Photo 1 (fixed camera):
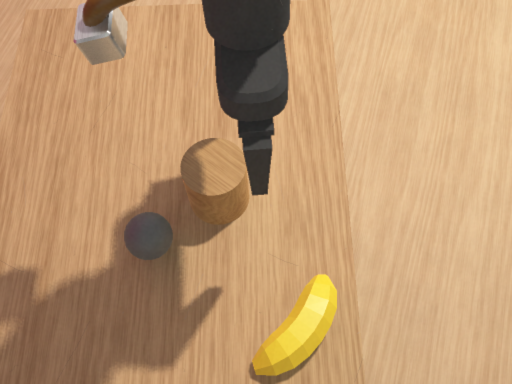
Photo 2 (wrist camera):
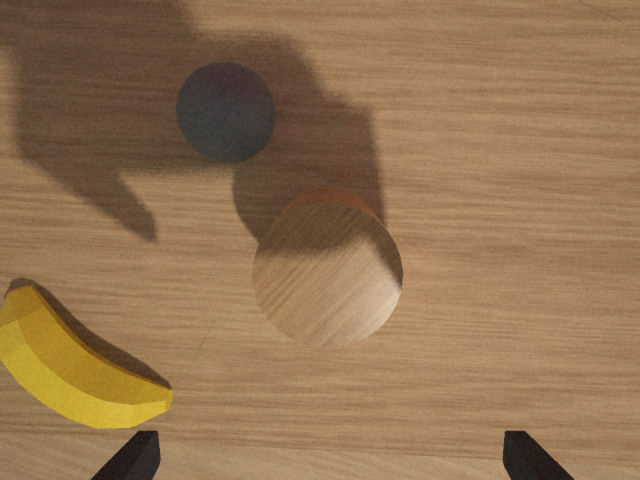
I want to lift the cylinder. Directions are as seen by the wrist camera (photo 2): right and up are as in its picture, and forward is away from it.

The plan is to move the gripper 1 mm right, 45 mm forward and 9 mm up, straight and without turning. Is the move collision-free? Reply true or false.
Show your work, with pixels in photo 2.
Path of the gripper's tip: (330, 445) to (329, 369)
Height above the table: 110 mm to 64 mm
Nothing is in the way.
Answer: true

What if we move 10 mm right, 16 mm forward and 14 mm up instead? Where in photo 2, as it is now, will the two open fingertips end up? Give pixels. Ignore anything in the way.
(206, 382) and (513, 381)

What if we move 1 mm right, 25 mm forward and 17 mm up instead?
(188, 364) and (477, 364)
